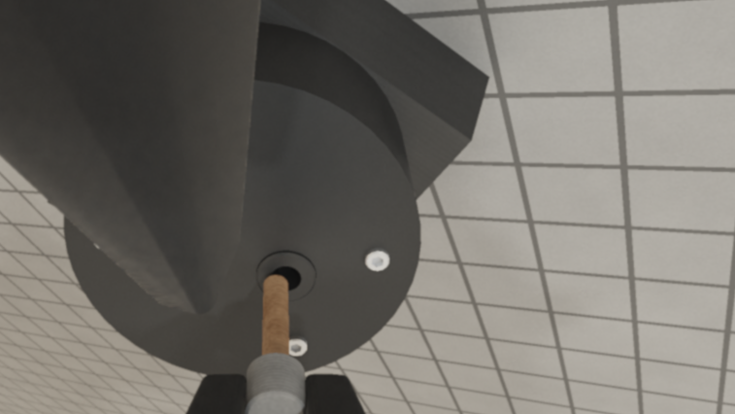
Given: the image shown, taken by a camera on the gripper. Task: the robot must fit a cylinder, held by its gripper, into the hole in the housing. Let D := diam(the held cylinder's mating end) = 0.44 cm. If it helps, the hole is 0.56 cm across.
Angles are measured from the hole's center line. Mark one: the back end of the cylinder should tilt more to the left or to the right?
left
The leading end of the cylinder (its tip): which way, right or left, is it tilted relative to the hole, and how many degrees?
Left, 2°
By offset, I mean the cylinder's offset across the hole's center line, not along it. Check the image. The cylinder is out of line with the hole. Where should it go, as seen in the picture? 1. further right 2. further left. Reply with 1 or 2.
1
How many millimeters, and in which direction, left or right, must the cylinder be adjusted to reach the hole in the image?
1.8 mm, right
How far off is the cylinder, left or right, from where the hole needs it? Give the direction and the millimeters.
1.8 mm left
